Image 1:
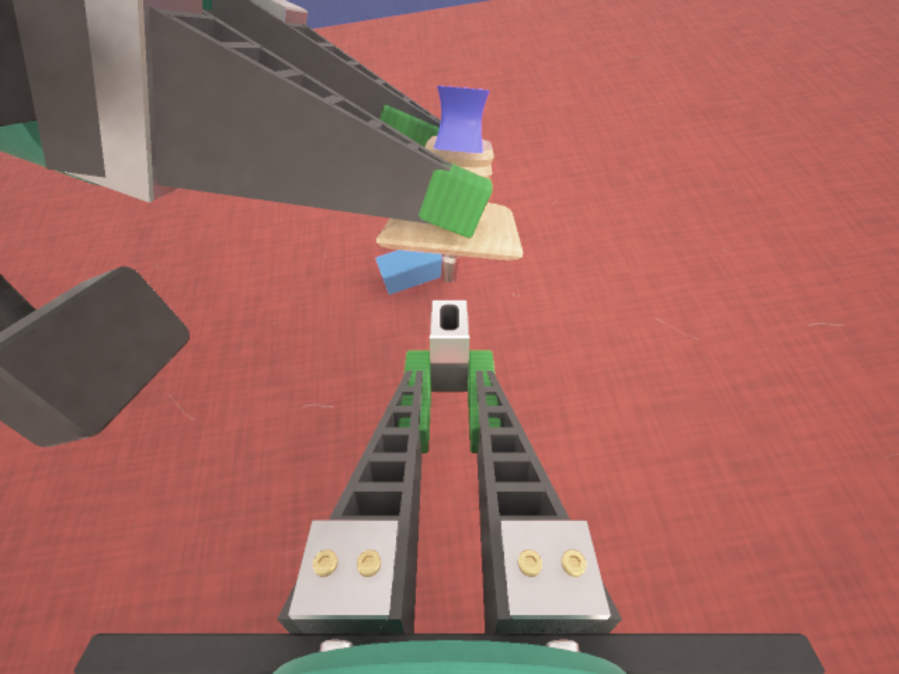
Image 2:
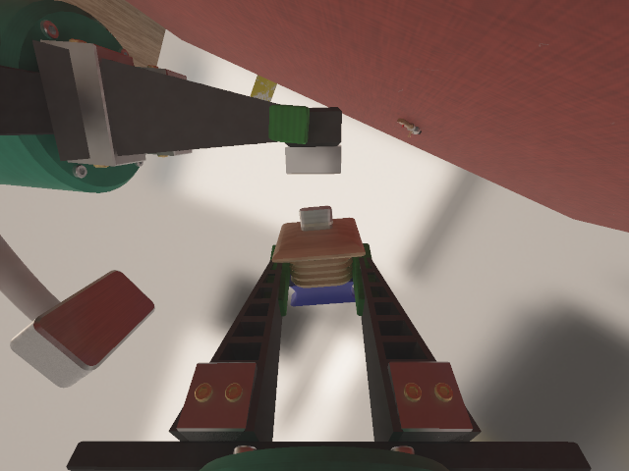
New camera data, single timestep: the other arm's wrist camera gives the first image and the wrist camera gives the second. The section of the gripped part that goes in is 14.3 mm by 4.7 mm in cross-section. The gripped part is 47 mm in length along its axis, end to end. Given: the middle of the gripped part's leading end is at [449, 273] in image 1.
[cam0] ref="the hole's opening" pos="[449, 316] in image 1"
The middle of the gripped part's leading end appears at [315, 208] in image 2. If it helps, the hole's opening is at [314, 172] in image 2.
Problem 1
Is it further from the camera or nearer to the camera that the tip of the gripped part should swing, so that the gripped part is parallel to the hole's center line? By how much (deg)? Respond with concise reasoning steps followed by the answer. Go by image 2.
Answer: Tip at [315, 208]
30 mm back along its center line: [321, 268]
If it were straight, that would be at [316, 270]
The difference has a component of 2.2 px further from the camera
At about 0.98 px/mm, that's 2.2 / 0.98 = 2.2 mm
Its tail end leans asin(2.2 / 30) = 4° that way, so its tip points nearer to the camera
So: further, 4 degrees

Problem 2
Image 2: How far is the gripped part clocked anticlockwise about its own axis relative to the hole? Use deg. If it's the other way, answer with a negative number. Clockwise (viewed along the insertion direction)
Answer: -4

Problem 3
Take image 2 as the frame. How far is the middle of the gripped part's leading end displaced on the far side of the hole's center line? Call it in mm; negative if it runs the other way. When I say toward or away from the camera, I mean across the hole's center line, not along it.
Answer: 0.0

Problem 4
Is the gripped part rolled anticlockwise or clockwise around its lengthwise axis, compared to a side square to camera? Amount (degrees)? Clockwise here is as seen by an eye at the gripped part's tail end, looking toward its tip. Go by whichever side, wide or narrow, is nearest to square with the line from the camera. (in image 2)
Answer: anticlockwise, 2 degrees
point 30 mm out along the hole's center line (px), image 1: [449, 225]
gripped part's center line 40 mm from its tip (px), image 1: [462, 121]
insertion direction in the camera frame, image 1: [0.00, 0.81, 0.58]
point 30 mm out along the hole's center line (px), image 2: [316, 239]
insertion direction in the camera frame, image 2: [-0.02, -0.94, -0.35]
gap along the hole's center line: 15.4 mm
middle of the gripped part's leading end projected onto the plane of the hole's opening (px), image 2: [314, 172]
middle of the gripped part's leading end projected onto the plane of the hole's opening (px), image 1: [449, 316]
